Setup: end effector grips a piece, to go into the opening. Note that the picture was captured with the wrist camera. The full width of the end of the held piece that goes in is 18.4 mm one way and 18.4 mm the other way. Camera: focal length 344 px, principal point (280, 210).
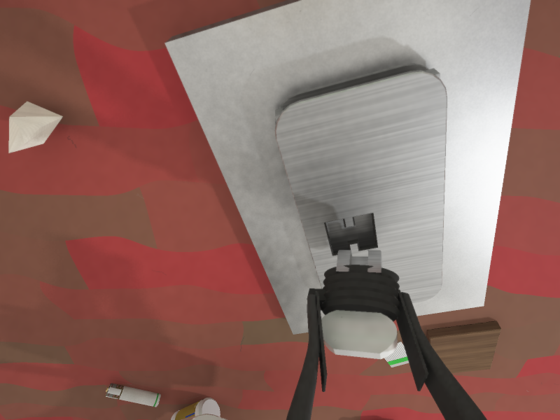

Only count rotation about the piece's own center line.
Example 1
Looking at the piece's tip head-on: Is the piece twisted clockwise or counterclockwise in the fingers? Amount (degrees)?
Clockwise, 14°
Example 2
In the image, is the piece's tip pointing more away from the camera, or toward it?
Away
